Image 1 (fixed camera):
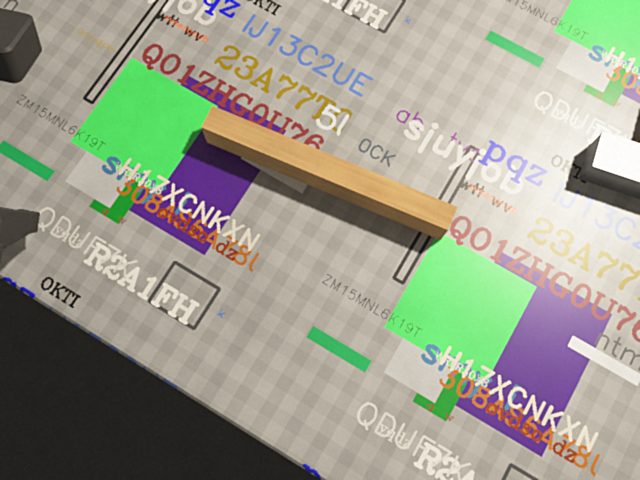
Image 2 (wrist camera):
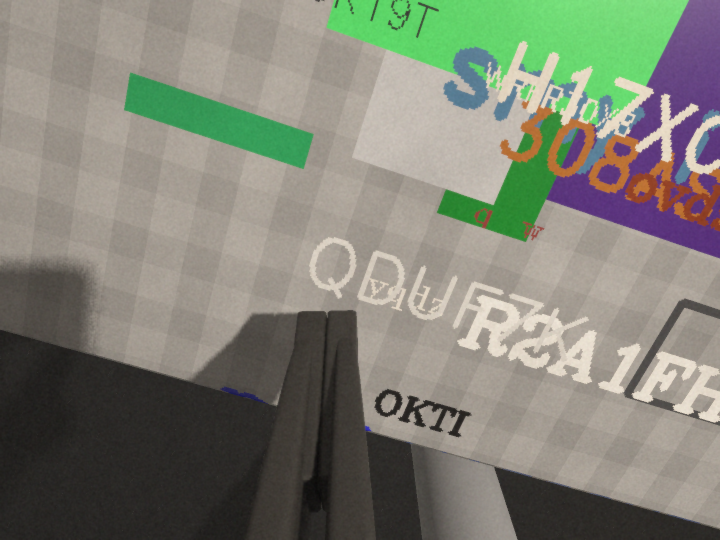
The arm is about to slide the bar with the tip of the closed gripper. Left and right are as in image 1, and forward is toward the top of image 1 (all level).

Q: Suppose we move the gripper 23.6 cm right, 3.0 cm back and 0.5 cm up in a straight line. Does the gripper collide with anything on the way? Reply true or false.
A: false
